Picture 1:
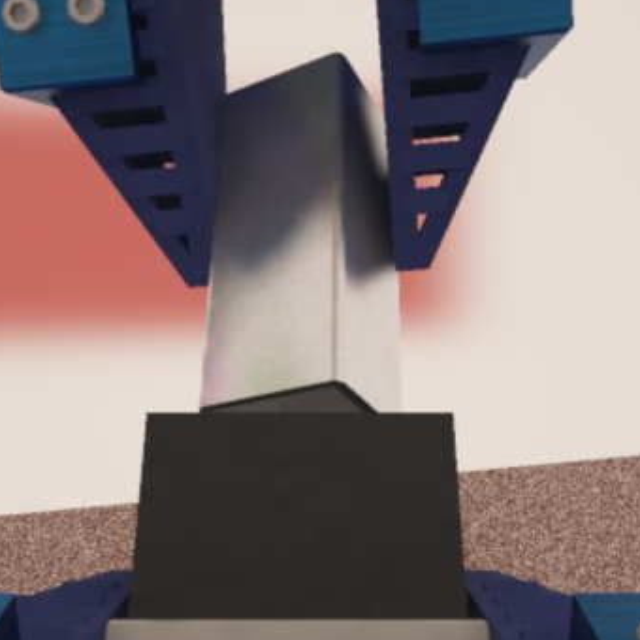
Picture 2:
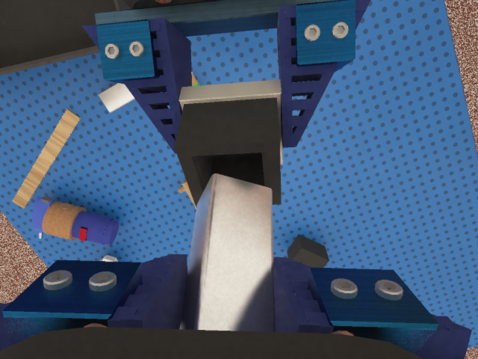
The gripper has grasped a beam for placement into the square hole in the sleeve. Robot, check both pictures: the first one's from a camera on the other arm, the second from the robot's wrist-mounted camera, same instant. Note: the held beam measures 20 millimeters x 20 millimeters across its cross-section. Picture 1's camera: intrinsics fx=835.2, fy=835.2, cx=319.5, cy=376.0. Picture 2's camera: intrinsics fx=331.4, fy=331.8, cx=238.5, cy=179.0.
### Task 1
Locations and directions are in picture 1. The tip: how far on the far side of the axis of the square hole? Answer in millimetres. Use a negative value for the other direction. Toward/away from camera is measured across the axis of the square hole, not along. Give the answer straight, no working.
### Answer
3.0

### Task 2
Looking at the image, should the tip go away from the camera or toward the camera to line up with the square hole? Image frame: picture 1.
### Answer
Toward

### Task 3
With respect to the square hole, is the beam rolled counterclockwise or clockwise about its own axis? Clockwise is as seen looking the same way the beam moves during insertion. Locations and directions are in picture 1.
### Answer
Clockwise

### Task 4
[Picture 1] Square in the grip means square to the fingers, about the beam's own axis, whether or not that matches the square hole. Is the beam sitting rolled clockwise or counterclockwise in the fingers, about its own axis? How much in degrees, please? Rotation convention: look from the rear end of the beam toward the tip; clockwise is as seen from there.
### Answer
20° clockwise

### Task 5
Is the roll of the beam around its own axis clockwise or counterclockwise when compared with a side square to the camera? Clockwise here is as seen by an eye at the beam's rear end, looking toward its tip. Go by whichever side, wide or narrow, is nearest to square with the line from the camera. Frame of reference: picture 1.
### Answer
Clockwise

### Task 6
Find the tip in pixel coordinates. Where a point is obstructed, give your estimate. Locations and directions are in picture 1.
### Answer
(303, 423)

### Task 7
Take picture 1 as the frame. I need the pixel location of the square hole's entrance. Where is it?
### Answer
(302, 459)

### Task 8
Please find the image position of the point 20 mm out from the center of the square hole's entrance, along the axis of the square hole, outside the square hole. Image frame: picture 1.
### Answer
(304, 313)

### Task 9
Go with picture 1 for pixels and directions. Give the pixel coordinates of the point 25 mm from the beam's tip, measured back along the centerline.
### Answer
(307, 257)

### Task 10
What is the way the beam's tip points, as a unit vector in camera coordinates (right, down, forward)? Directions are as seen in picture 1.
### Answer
[-0.01, 0.90, -0.43]

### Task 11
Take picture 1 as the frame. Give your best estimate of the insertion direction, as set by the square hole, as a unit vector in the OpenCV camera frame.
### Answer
[0.00, 0.92, -0.40]

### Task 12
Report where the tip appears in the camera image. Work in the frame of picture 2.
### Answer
(233, 198)

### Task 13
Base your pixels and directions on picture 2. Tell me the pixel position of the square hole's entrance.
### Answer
(232, 178)

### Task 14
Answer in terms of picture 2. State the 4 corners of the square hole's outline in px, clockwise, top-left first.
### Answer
(196, 158), (261, 155), (265, 195), (208, 198)

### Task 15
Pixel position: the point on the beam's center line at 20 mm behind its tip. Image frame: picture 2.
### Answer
(229, 254)

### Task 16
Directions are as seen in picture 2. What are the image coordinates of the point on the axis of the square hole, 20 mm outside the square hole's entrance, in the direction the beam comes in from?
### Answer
(229, 230)

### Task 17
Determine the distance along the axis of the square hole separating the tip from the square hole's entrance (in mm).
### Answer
5.9

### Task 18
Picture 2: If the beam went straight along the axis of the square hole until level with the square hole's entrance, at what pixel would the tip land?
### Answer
(233, 184)

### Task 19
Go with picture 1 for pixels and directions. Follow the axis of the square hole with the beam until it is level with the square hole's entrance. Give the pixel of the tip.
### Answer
(303, 467)
